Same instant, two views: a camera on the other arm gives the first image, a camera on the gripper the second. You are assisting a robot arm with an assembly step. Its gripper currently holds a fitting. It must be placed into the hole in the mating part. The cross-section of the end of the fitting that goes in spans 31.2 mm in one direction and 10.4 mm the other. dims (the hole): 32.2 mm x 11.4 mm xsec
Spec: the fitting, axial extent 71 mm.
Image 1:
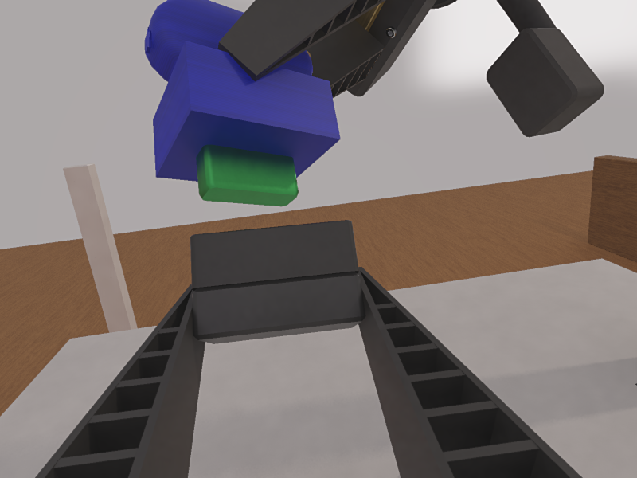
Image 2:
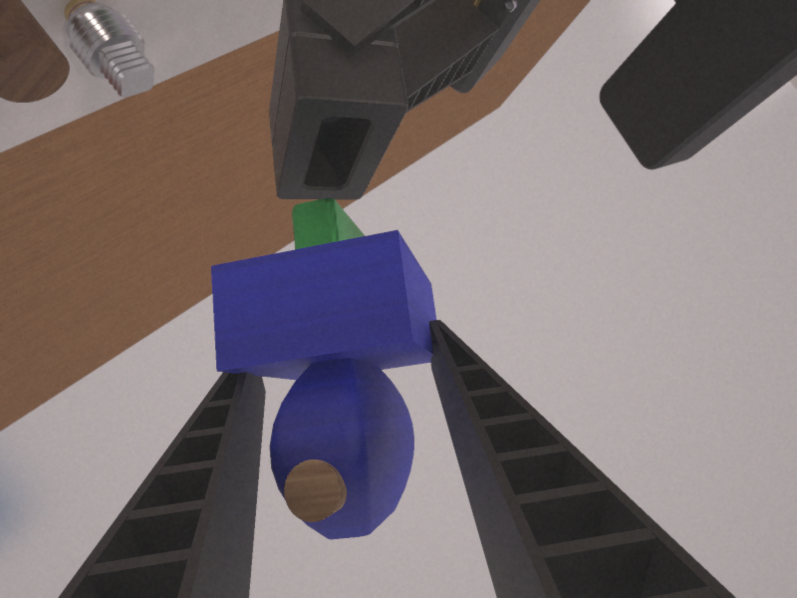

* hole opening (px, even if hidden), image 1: x=274, y=239
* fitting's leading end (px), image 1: x=251, y=197
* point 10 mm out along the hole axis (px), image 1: x=271, y=208
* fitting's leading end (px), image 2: x=332, y=222
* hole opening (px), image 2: x=335, y=158
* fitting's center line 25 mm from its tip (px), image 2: x=342, y=319
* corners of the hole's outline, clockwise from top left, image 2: x=323, y=118, x=374, y=121, x=344, y=189, x=303, y=188
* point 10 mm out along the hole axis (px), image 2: x=339, y=194
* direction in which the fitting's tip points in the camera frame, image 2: [-0.13, -0.97, 0.22]
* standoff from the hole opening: 14.7 mm
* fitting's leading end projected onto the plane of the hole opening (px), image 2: x=325, y=170
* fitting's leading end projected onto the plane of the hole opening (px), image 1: x=254, y=242
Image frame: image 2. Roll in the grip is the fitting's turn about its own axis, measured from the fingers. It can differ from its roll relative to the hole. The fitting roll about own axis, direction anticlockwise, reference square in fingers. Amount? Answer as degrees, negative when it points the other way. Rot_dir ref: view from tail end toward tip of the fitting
+14.8
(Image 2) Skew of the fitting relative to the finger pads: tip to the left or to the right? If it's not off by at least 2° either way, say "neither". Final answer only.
neither
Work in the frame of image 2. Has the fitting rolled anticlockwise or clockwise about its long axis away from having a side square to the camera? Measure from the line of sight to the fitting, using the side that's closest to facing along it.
anticlockwise
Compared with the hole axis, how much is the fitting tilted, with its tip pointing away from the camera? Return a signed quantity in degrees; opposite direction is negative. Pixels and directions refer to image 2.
-2.2
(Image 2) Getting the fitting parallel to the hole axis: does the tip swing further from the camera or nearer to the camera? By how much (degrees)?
2.2° further
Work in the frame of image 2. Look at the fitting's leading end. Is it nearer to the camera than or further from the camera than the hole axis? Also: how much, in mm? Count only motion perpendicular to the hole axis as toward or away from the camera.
5.5 mm further
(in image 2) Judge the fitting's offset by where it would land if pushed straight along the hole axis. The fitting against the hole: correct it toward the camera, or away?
toward the camera
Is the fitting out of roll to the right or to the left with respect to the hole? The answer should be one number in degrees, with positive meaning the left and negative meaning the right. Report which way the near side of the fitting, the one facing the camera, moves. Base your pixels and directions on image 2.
+29.6
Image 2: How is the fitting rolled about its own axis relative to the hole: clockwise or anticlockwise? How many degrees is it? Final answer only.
29.6° anticlockwise
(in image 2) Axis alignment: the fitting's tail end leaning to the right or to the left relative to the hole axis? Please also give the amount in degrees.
0.8° left
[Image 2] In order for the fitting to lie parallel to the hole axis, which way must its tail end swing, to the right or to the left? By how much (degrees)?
0.8° right
